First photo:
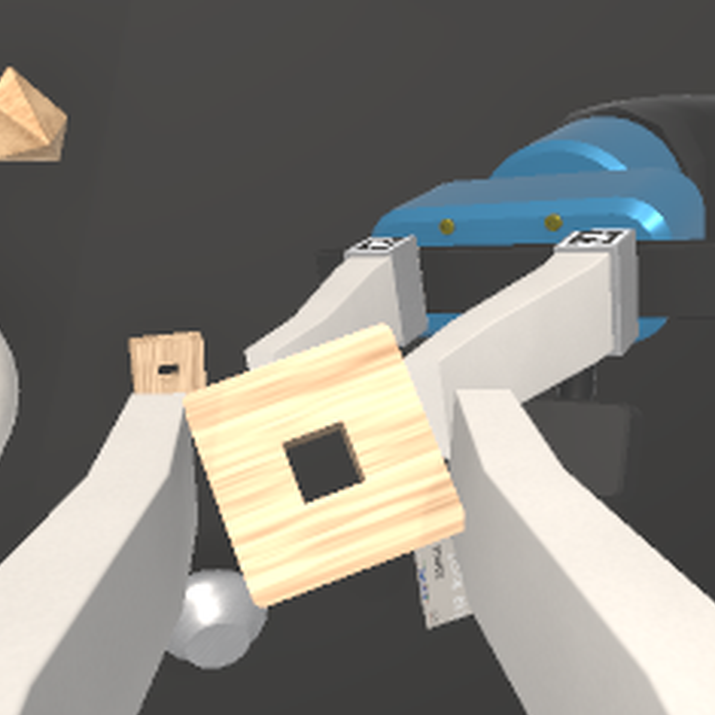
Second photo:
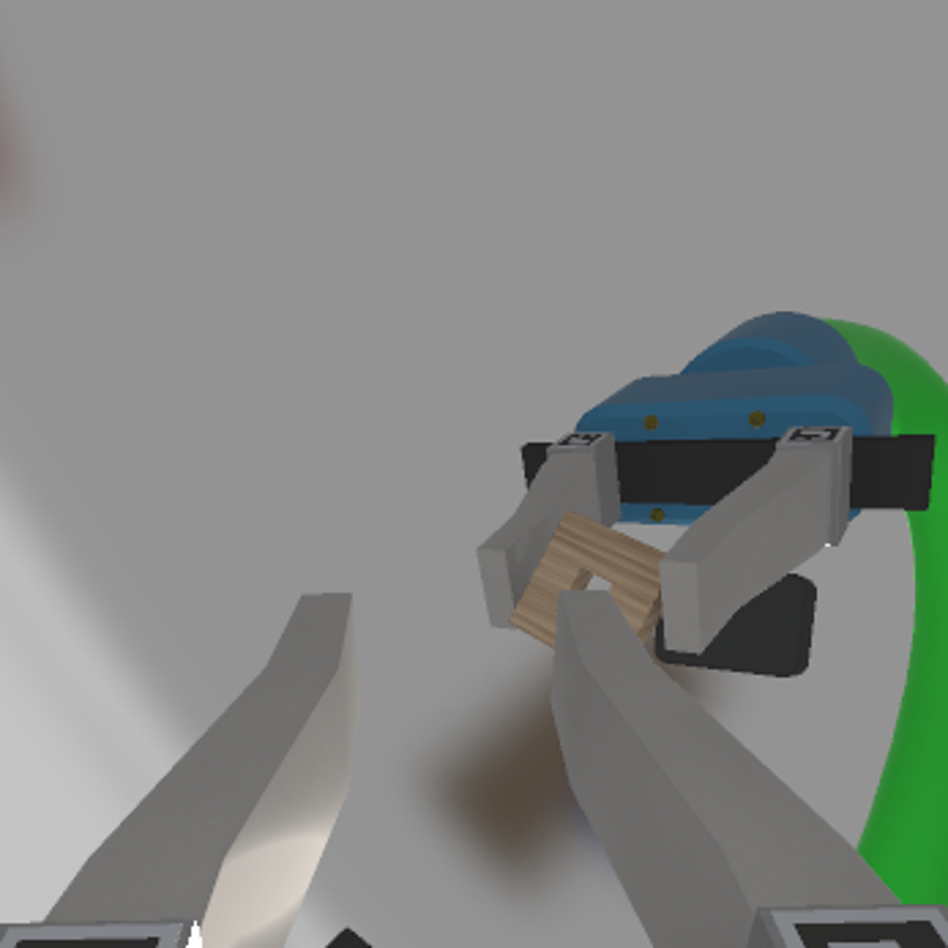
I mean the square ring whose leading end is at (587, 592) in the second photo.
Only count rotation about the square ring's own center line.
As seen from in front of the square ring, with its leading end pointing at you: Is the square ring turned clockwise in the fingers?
Yes

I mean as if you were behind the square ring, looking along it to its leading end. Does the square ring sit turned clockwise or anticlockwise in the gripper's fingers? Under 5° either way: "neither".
Anticlockwise

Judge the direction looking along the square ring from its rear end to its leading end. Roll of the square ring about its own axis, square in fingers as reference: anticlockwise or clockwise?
Anticlockwise

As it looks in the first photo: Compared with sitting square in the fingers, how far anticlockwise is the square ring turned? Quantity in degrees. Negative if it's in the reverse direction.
20
